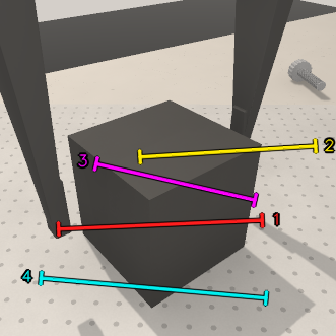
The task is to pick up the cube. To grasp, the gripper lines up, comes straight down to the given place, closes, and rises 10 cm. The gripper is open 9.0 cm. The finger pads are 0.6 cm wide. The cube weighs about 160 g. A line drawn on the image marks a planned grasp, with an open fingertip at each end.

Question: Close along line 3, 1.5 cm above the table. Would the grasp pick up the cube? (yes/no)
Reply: no
